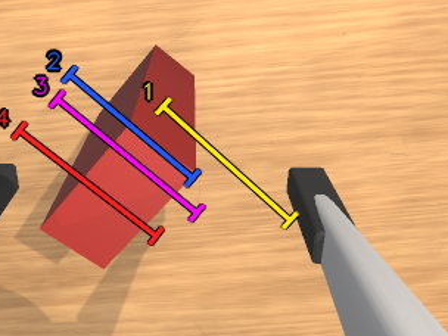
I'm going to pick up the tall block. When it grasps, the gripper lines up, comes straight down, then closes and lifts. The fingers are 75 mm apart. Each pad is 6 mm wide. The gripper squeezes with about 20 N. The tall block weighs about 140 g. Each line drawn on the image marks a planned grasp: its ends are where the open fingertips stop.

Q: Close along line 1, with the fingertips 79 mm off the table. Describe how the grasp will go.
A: A finger hits the tall block on the way in.
